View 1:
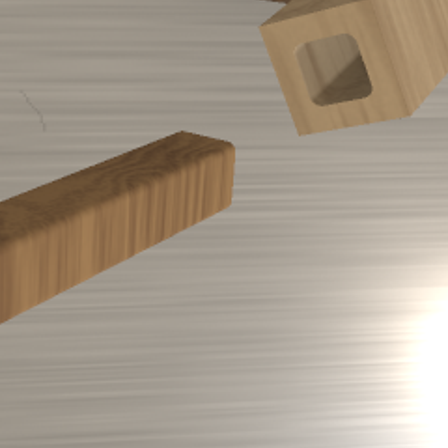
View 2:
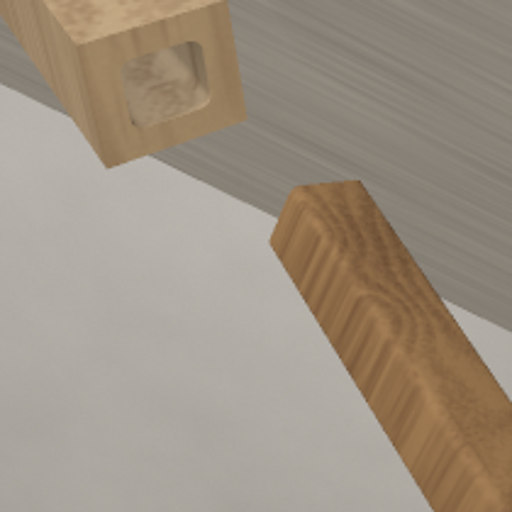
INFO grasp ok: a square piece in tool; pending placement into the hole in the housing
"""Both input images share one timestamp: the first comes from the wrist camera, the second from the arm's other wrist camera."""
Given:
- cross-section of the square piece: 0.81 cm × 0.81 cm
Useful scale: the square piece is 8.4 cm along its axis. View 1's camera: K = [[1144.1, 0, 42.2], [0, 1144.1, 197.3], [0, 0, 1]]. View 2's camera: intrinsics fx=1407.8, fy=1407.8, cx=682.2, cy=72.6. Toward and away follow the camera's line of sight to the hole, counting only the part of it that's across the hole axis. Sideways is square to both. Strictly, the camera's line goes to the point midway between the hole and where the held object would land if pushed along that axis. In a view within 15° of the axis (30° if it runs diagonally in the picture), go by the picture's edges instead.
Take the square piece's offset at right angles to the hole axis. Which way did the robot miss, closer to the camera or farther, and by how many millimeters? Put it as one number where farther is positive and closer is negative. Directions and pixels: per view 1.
+3.2 mm
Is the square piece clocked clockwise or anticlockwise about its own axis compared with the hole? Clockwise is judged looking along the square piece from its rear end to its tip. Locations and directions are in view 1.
clockwise
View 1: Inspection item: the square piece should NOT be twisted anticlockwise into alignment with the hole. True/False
False
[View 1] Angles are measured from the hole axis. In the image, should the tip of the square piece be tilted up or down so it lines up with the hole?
up
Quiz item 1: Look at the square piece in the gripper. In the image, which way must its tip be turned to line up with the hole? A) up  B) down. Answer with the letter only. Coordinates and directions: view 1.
A
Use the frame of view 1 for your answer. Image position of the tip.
(204, 168)
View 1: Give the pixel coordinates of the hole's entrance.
(332, 70)
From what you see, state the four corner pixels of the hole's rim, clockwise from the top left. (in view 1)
(290, 46), (353, 31), (375, 95), (313, 107)
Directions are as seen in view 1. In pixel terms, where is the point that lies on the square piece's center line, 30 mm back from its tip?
(42, 241)
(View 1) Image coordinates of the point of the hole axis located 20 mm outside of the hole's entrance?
(266, 134)
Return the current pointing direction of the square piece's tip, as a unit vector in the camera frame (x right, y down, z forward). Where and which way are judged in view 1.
[0.63, -0.25, 0.73]
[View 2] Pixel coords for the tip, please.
(314, 211)
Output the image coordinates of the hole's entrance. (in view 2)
(166, 84)
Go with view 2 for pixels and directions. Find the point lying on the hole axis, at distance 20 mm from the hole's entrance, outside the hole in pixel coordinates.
(240, 176)
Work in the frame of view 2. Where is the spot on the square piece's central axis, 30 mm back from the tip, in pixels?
(465, 443)
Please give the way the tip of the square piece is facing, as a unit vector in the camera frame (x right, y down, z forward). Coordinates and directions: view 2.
[-0.58, -0.63, 0.52]
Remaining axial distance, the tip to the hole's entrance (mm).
29.0 mm
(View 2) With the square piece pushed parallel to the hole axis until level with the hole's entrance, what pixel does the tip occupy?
(200, 75)
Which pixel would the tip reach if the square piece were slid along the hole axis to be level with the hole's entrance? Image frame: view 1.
(306, 74)
